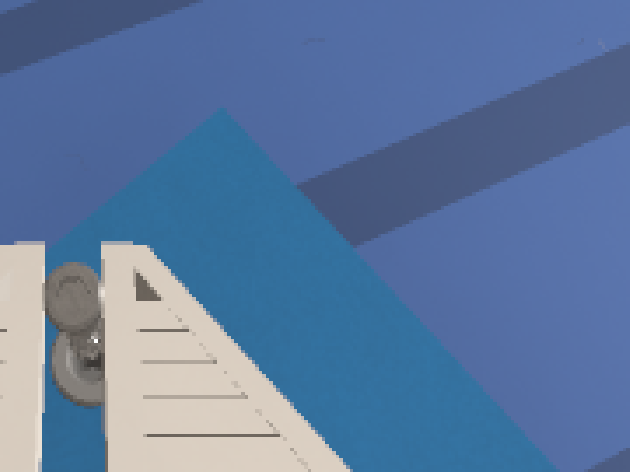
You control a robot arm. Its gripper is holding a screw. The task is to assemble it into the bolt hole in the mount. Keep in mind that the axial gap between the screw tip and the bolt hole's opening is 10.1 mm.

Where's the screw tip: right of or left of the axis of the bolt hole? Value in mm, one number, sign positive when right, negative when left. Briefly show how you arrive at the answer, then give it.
Tip at (86, 342), bolt hole at (89, 358)
Gap along the axis ≈ 10.1 mm
Pushed straight in, it lands at (89, 363)
Its miss has a component of 0.2 px right
Scale that way ≈ 7.82 px/mm
Offset = 0.2 / 7.82 = 0.0 mm
=> 0.0
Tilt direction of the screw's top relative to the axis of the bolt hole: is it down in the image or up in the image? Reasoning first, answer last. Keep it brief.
Tip at (86, 342)
20 mm back along its center line: (76, 307)
If it were straight, that would be at (80, 293)
The difference has a component of 13.8 px down in the image
At about 10.39 px/mm, that's 13.8 / 10.39 = 1.3 mm
Its top leans asin(1.3 / 20) = 4° that way, so its tip points up in the image
=> Down
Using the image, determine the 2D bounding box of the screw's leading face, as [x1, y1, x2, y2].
[70, 324, 103, 361]
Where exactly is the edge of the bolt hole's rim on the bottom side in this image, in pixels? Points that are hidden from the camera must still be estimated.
(89, 379)
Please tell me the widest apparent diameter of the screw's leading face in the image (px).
38
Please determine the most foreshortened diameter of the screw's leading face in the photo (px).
33
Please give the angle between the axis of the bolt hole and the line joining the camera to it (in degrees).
12
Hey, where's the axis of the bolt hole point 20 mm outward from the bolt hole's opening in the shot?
(83, 314)
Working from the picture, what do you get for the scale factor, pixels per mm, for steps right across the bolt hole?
7.8
